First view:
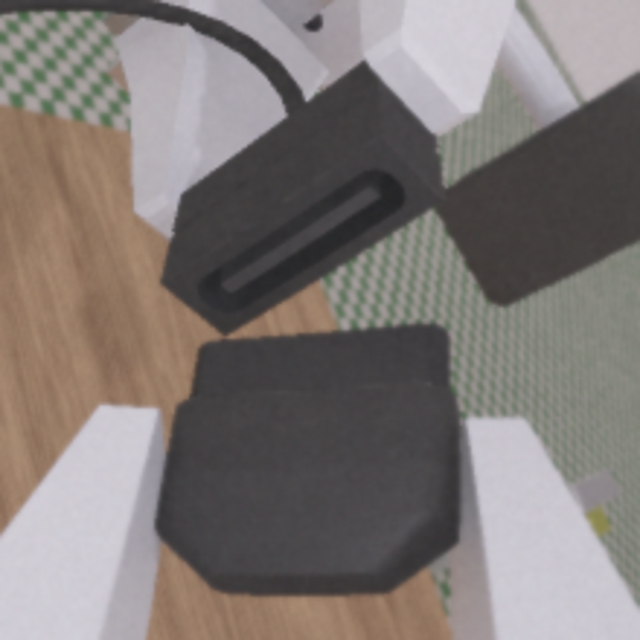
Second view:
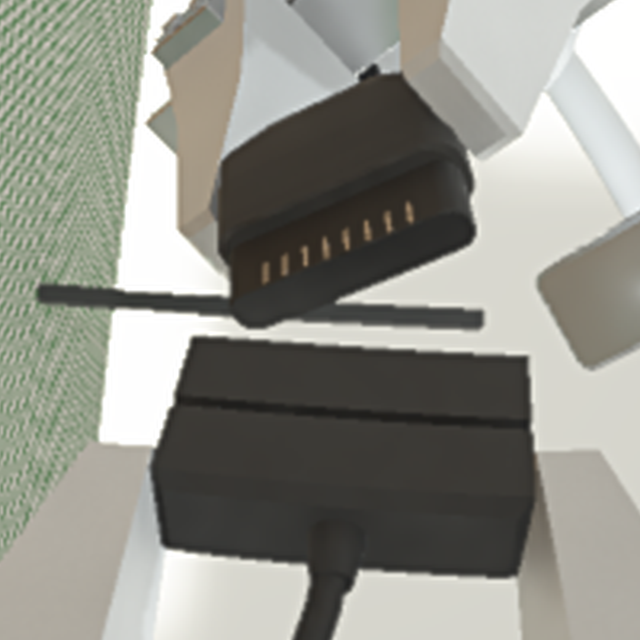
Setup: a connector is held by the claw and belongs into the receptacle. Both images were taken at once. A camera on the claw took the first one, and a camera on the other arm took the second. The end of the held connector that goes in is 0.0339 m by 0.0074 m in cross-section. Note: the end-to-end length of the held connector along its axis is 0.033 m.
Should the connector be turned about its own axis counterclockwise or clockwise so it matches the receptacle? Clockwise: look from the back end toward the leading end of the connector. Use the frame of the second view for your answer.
counterclockwise

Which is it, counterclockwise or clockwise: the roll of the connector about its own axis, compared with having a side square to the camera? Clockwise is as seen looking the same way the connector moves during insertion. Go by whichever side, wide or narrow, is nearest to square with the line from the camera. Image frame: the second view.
clockwise

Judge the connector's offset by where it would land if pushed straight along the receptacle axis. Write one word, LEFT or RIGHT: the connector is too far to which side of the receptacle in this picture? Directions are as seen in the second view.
LEFT

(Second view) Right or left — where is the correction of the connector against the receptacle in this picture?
Right

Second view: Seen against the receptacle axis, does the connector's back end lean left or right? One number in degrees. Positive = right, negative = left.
-10

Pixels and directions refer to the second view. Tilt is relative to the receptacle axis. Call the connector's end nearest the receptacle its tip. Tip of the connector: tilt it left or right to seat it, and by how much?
Left by 10°

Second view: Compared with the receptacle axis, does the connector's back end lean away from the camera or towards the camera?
towards

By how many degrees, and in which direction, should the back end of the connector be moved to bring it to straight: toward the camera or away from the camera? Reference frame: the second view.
7°, away from the camera

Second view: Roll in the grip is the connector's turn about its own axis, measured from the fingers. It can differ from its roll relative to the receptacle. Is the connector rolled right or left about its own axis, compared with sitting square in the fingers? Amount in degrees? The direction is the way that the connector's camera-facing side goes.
15 degrees right

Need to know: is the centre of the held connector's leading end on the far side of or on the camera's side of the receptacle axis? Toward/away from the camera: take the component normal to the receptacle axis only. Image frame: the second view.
camera's side

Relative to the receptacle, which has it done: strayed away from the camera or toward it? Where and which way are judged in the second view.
toward
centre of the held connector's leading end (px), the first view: (321, 346)
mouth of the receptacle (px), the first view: (297, 246)
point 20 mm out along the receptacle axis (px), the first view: (289, 350)
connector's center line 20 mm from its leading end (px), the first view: (309, 483)
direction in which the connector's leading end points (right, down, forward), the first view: [0.16, -0.68, 0.71]
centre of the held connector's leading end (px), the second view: (350, 274)
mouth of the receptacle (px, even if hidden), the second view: (357, 386)
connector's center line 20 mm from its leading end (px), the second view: (339, 173)
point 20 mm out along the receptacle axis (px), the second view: (369, 286)
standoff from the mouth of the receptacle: 11.7 mm
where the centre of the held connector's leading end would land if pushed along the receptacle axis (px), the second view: (341, 334)
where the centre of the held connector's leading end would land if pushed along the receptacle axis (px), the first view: (324, 288)

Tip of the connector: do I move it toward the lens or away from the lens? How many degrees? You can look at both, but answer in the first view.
Away from the lens, 12°

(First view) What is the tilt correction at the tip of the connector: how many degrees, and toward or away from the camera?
12° away from the camera
